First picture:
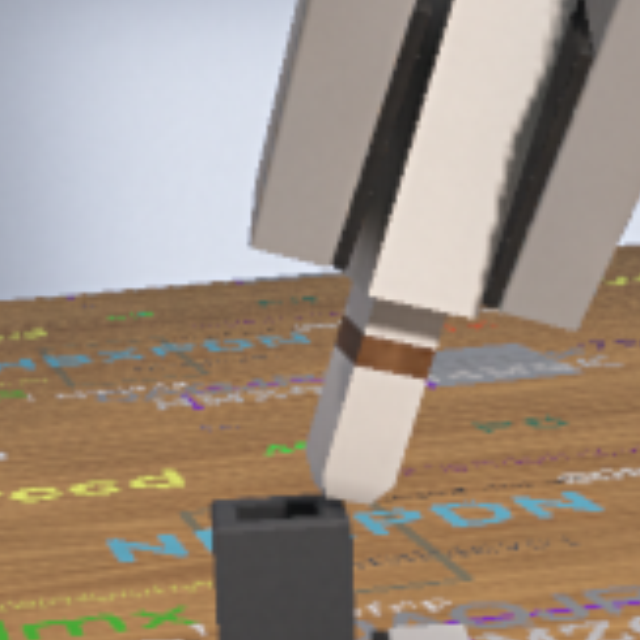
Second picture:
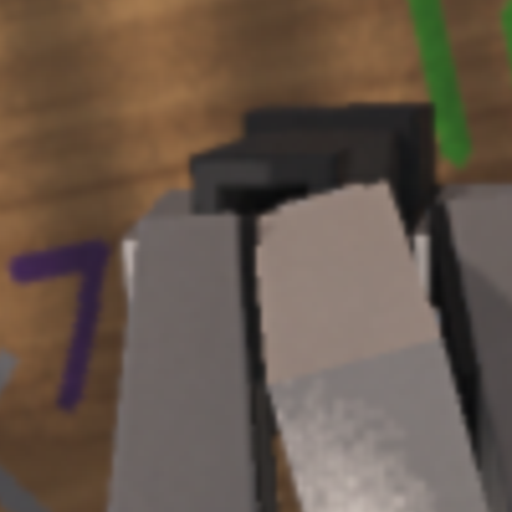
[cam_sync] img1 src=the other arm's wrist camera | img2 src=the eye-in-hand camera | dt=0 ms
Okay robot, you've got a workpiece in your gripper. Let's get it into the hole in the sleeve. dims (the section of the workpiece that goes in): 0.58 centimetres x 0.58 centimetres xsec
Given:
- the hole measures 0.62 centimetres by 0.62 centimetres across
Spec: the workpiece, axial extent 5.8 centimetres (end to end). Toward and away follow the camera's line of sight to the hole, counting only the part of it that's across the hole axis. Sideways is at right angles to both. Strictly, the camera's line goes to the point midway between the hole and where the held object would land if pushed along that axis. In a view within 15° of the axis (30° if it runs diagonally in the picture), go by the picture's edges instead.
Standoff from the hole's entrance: 0.9 mm
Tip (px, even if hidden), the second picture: [329, 229]
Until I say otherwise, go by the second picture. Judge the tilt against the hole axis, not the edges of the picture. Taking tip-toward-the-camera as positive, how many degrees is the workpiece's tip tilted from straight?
-14.7 degrees
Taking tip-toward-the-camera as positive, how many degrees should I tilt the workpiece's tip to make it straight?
14.7 degrees
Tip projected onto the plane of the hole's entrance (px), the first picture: [341, 504]
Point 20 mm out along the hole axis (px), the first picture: [266, 250]
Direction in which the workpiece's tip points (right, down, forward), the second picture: [0.00, -0.28, 0.96]
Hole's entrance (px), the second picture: [264, 231]
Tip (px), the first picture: [341, 493]
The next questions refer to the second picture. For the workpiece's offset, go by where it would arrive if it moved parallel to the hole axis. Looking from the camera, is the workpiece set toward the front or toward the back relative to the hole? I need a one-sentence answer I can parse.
It is set toward the front.
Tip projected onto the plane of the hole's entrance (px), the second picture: [333, 227]
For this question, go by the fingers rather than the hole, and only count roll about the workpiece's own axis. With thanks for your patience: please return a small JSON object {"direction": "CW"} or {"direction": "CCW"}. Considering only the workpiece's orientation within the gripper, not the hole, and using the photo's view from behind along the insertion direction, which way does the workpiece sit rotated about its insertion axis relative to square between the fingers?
{"direction": "CCW"}
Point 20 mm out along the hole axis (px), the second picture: [172, 272]
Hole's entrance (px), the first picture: [278, 509]
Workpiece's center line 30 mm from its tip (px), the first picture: [455, 108]
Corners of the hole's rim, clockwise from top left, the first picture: [237, 503], [315, 498], [320, 515], [240, 520]
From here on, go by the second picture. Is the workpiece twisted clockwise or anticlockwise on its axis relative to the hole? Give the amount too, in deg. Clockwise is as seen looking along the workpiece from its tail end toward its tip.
Anticlockwise, 12.0°
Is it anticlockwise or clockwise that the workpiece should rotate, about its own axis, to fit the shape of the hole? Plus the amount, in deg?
Clockwise, 12.0°
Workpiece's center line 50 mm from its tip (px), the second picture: [372, 421]
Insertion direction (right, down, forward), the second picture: [0.31, -0.21, 0.93]
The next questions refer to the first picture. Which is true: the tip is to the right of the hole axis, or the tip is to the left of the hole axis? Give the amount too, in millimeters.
Right, 5.0 mm
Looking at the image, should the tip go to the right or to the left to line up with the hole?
Left
